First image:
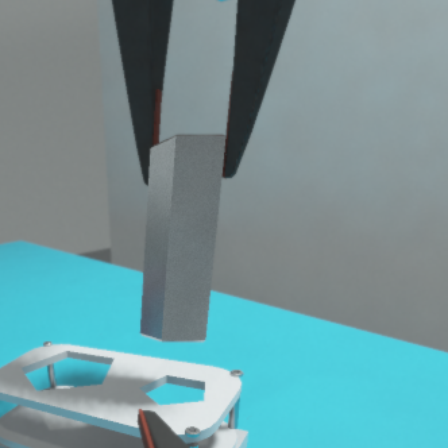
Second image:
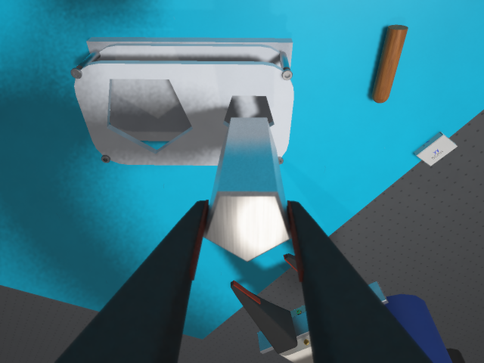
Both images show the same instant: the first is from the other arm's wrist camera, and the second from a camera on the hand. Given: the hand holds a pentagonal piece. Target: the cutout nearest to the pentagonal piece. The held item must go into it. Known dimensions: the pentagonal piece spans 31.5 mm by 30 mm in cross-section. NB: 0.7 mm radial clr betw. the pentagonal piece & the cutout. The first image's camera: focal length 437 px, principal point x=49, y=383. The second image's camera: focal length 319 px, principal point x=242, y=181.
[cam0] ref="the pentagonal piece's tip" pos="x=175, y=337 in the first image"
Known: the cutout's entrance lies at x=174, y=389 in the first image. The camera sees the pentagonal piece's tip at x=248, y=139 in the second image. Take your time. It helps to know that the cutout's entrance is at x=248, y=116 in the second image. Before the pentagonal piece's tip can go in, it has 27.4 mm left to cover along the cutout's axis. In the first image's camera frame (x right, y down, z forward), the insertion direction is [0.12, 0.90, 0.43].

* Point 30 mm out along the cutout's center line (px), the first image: x=175, y=332
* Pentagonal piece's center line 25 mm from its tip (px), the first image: x=179, y=283
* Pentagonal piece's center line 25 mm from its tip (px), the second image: x=248, y=157
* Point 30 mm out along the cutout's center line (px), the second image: x=248, y=143
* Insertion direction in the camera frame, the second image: [0.01, -0.65, 0.76]
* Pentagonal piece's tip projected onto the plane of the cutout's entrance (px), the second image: x=248, y=116
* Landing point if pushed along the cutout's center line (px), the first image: x=174, y=389

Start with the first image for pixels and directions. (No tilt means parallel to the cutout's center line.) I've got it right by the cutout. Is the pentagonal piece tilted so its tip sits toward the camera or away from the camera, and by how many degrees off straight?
Tip toward the camera, 12°

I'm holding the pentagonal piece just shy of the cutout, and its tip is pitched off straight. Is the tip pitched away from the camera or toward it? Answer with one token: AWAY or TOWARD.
TOWARD

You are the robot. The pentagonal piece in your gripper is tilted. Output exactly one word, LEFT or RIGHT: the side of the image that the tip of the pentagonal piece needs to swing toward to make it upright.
RIGHT
